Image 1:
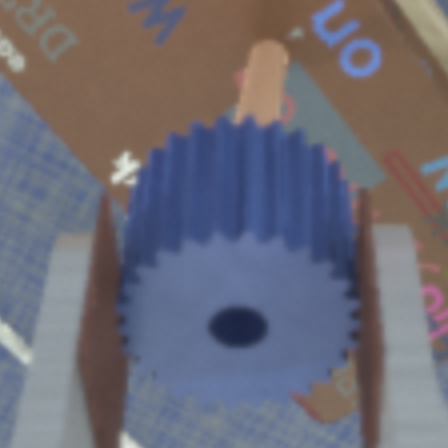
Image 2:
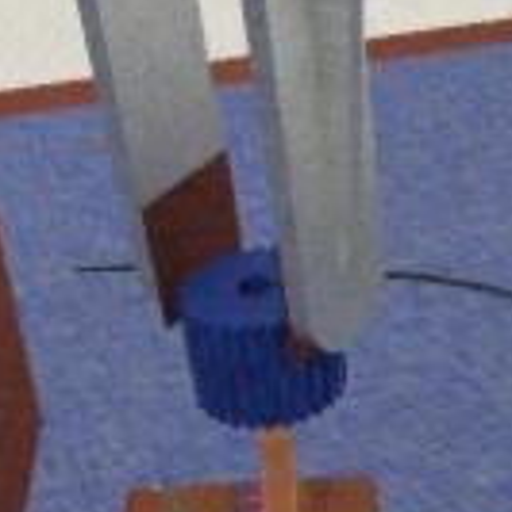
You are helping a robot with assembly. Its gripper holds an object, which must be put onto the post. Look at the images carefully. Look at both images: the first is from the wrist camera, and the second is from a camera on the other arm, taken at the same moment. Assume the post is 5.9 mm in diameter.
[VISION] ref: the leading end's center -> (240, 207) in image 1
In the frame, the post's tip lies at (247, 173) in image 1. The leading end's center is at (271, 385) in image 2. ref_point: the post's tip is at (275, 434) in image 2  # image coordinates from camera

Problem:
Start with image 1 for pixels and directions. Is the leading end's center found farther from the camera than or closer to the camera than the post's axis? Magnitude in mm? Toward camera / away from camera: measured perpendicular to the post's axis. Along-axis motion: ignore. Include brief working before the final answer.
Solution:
Image 1: leading end at (240, 207), post at (247, 173)
Image 2: leading end at (271, 385), post at (275, 434)
Let g be the gap along the axis, d the offset away from image 1's camera, and s the offset to the right in image 1
s ≈ 0.0 mm
In image 1 it looks 4.0 mm out along the axis: 0.43 g + 0.9 d = 4.0
In image 2 it looks 8.4 mm out along the axis: 0.91 g - 0.27 d - 0.32 s = 8.4
Solving: g = 9.2 mm, d = 0.0 mm
=> 0.0 mm
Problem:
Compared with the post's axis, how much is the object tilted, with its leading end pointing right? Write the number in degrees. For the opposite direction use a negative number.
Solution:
-6
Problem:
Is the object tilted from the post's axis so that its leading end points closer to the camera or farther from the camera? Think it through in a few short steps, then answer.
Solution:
If it were straight, the object would be seen about 27° from end-on
It's seen about 38° from end-on
Its back end leans 38 - 27 = 11° farther from the camera, so its leading end points closer to the camera
=> closer
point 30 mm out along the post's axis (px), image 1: (223, 298)
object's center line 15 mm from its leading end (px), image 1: (239, 293)
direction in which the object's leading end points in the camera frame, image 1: [0.00, -0.70, 0.71]
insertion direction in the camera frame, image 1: [0.07, -0.55, 0.83]
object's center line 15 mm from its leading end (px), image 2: (259, 313)
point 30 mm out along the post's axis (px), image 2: (264, 272)
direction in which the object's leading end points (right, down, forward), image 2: [0.10, 0.81, 0.58]
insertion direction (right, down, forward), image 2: [0.04, 0.91, 0.41]
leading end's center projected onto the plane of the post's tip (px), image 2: (275, 434)
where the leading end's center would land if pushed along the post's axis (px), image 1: (247, 174)
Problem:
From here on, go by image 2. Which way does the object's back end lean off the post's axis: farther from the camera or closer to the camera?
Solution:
closer
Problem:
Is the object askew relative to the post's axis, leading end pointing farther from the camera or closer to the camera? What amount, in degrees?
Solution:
11 deg farther
